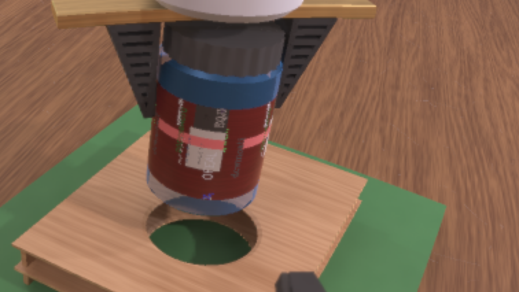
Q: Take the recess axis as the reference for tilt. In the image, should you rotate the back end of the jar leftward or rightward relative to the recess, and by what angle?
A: Leftward, 2°
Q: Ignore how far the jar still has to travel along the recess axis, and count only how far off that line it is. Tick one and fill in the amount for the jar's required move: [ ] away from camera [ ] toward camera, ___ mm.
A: Toward camera, 6 mm
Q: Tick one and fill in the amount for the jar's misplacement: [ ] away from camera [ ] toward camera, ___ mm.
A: Away from camera, 6 mm
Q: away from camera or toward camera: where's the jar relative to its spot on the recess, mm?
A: away from camera, 6 mm
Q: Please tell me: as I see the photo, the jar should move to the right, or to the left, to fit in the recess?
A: To the right
